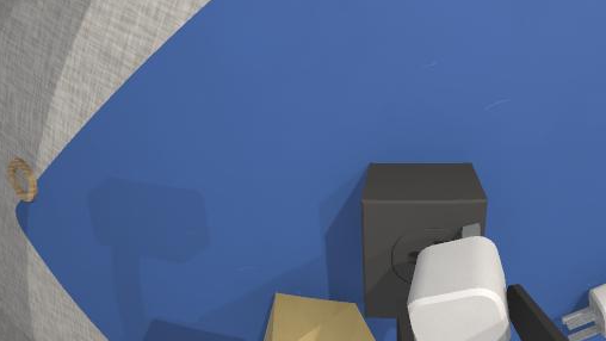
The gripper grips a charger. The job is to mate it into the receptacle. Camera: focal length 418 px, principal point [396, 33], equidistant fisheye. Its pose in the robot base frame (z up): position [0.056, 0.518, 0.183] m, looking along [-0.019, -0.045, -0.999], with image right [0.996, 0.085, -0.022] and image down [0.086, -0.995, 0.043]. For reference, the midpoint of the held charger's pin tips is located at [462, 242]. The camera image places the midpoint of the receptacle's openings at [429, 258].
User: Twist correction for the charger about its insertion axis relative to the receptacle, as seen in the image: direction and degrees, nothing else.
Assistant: clockwise 17.9°
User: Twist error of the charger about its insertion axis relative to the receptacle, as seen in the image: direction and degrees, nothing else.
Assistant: counterclockwise 17.9°
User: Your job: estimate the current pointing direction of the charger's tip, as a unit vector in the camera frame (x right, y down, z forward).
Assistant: [0.16, -0.03, 0.99]
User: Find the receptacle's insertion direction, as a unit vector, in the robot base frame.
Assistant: [0.00, 0.00, -1.00]
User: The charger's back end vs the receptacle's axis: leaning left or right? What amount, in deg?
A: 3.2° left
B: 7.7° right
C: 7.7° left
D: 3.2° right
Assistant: C
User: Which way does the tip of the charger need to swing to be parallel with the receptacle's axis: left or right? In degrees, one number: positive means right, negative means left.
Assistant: -7.7
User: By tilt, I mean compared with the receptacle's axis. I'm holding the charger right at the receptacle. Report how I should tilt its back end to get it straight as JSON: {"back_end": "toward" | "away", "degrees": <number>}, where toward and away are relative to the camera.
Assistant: {"back_end": "away", "degrees": 2.2}
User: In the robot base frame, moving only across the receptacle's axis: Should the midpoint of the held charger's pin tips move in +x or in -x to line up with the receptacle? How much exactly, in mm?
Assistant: -x, 11.4 mm
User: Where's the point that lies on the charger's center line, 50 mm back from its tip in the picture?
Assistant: [458, 327]
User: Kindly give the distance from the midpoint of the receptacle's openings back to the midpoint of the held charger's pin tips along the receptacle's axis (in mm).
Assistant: 1.1 mm
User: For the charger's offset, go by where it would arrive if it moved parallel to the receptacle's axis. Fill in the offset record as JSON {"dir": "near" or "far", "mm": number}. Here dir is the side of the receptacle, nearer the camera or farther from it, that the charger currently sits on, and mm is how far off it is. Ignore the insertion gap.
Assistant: {"dir": "near", "mm": 5.4}
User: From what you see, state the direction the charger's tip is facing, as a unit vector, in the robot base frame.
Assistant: [0.14, 0.00, -0.99]
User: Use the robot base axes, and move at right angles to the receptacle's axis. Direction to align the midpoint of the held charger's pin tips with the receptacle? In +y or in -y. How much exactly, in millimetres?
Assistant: -y, 8.6 mm
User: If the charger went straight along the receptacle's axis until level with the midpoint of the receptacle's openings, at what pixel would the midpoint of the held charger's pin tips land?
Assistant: [462, 241]
